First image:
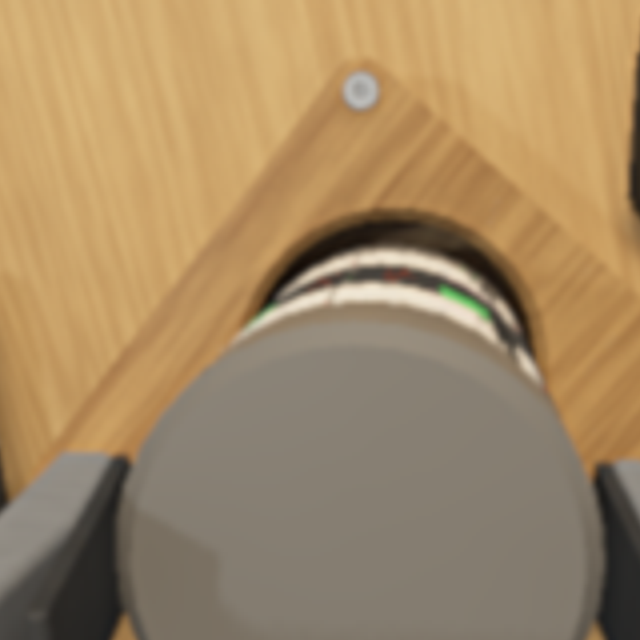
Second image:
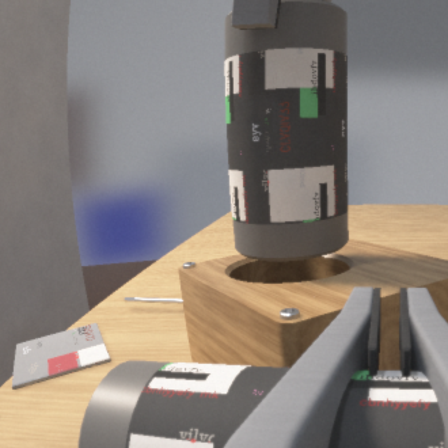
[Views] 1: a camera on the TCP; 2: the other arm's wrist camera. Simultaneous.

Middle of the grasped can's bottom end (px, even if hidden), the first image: [390, 388]
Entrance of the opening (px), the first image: [391, 369]
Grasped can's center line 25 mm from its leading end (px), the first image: [384, 416]
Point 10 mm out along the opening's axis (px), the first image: [393, 378]
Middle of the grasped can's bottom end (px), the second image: [292, 246]
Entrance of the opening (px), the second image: [289, 265]
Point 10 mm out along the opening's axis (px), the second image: [288, 243]
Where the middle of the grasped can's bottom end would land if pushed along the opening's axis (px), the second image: [292, 265]
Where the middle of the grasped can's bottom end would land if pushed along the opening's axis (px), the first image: [389, 379]

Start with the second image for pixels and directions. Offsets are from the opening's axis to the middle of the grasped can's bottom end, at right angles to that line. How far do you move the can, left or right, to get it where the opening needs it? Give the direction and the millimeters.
1.7 mm left

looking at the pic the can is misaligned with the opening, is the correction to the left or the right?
to the left

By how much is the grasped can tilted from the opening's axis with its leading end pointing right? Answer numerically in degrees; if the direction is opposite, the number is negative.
0.8

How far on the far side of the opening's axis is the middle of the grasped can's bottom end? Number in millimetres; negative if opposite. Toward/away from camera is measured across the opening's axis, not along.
-1.1
